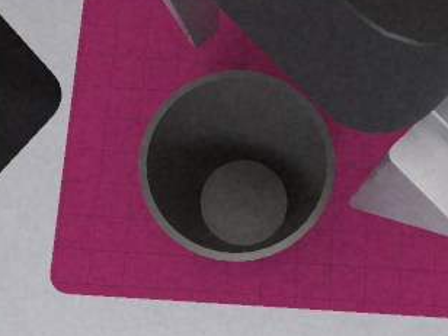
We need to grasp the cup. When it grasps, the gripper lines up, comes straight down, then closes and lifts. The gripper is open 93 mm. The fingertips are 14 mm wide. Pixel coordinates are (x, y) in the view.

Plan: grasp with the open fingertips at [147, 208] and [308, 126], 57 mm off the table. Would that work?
Yes.
